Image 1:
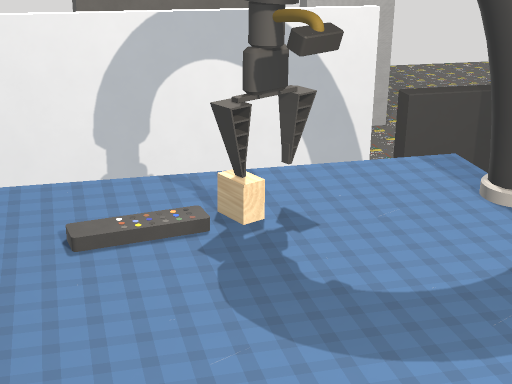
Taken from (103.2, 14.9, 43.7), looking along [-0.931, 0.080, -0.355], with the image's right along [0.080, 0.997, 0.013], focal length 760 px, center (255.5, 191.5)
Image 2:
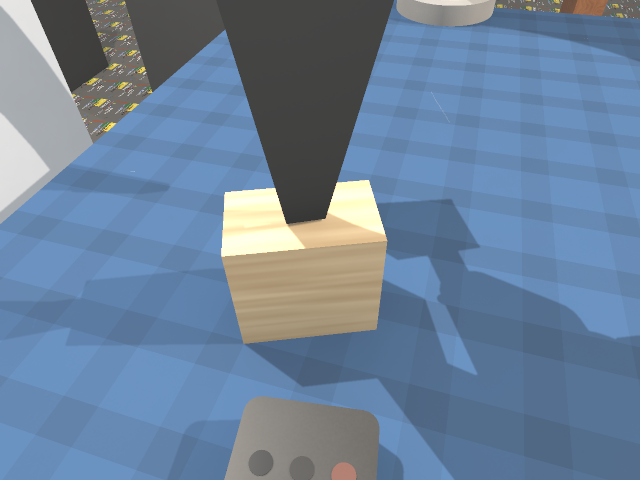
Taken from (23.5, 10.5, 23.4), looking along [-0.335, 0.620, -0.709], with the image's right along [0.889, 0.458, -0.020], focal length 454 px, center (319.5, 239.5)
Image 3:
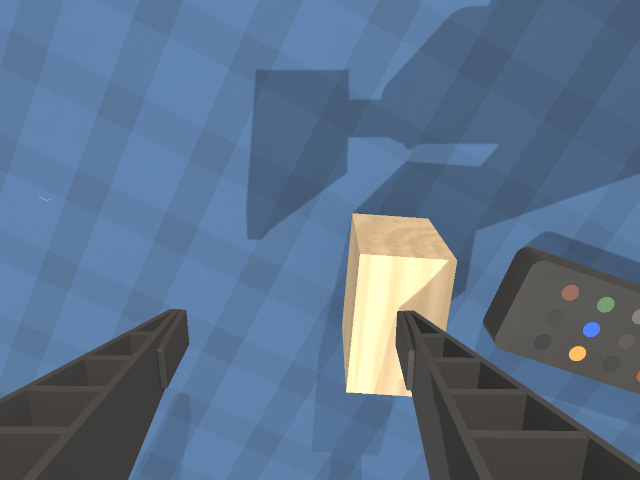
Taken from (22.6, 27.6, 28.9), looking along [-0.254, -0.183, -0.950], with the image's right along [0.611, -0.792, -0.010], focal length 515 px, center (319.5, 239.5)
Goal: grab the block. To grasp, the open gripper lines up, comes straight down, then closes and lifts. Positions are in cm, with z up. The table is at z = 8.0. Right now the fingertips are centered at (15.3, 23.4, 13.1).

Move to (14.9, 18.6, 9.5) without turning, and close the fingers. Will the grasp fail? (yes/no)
no
